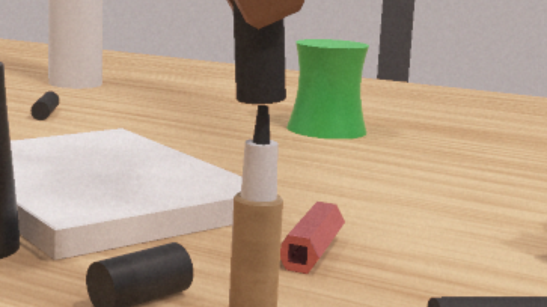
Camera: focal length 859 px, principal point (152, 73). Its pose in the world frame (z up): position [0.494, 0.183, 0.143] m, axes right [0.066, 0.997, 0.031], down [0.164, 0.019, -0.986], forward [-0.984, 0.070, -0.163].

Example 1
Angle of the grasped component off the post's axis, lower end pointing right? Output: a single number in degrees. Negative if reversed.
5
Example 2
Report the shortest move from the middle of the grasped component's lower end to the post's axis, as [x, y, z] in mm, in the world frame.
[-2.7, 1.2, 0.0]
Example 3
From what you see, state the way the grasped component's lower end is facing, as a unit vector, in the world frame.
[0.00, 0.08, -1.00]
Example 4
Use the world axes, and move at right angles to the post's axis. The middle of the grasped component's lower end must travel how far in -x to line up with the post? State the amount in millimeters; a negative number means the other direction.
3
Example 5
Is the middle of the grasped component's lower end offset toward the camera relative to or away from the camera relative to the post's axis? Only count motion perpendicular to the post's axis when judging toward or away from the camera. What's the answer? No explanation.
toward
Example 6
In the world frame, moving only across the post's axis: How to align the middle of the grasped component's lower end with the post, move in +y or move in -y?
+y
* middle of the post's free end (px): (263, 106)
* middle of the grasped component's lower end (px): (261, 99)
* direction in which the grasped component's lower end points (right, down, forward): [0.05, 0.98, 0.17]
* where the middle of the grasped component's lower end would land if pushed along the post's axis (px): (260, 108)
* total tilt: 5 degrees
